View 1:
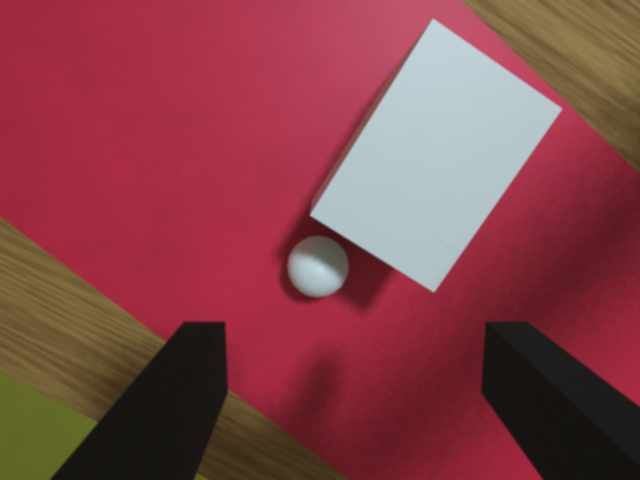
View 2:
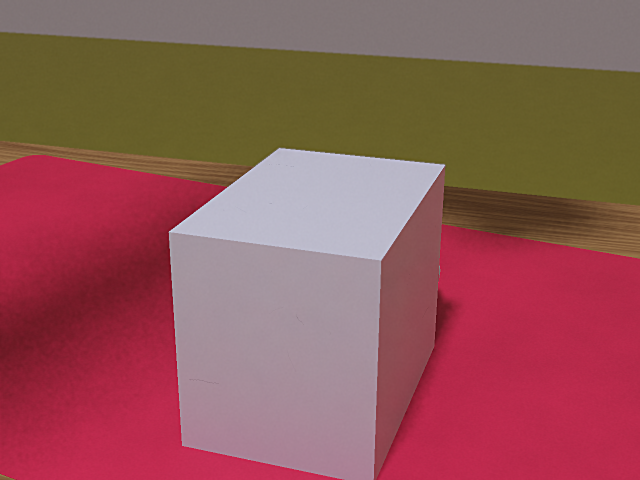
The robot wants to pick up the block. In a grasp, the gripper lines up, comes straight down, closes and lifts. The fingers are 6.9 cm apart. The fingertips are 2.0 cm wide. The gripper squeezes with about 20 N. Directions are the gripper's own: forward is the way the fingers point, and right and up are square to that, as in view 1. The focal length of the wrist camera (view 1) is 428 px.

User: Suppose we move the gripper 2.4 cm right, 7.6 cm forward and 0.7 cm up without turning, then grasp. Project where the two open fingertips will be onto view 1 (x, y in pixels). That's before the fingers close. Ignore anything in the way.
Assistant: (317, 265) and (472, 265)

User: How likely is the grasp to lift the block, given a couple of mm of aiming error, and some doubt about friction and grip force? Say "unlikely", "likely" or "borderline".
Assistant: unlikely

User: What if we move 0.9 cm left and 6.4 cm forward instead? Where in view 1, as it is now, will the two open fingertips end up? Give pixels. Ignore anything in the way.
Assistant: (239, 287) and (403, 287)

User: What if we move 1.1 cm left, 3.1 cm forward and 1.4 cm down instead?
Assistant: (215, 353) and (412, 353)

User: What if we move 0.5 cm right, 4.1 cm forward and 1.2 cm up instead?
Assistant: (264, 274) and (455, 274)

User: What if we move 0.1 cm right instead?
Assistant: (230, 354) and (483, 354)

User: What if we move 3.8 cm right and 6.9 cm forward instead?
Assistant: (350, 284) and (509, 284)

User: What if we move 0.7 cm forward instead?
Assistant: (233, 343) and (471, 343)

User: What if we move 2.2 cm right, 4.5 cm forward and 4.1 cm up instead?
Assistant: (310, 192) and (501, 192)

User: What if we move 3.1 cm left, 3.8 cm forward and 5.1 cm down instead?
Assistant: (172, 435) and (353, 435)
